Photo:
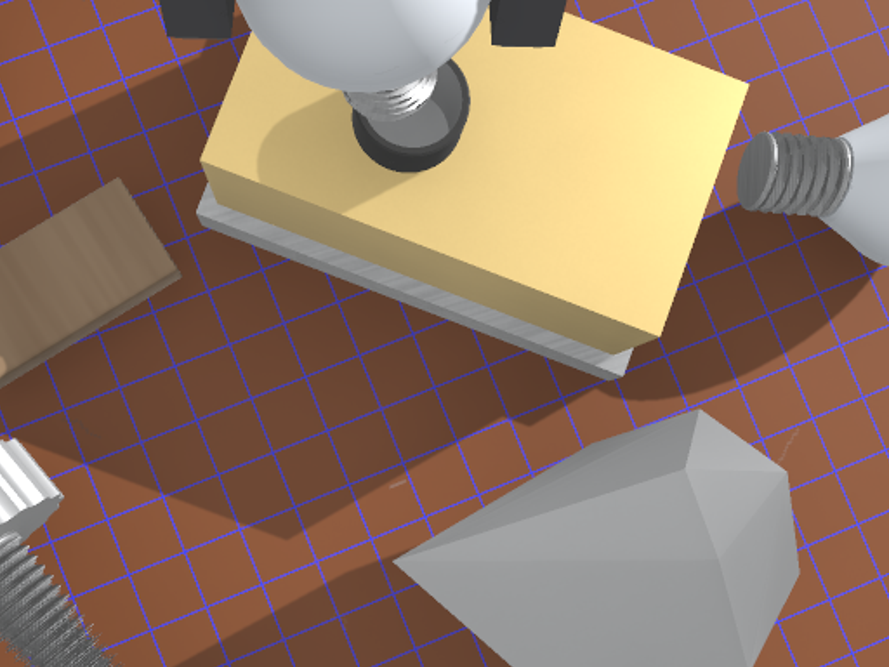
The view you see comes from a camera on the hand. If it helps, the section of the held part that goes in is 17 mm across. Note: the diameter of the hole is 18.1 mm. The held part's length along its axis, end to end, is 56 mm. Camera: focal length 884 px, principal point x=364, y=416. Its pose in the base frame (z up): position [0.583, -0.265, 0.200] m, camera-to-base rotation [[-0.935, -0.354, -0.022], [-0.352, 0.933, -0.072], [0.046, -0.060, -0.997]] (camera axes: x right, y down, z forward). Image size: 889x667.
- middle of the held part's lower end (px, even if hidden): x=388, y=76
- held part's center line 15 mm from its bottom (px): x=380, y=33
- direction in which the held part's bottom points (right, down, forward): [0.11, 0.06, 0.99]
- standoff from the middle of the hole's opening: 7.3 mm
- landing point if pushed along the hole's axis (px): x=386, y=94
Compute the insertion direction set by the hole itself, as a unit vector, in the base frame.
[0.00, 0.00, -1.00]
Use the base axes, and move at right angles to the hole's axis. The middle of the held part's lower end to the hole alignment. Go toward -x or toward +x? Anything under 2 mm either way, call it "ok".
-x
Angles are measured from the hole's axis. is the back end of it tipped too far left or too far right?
left
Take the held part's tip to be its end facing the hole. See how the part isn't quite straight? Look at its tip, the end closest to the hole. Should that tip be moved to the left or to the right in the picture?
Left
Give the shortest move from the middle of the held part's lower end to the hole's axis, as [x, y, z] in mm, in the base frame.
[-4.7, -1.1, 0.0]
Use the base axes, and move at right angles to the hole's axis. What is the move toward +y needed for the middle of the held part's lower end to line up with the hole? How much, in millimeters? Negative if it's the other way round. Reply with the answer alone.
-1.1
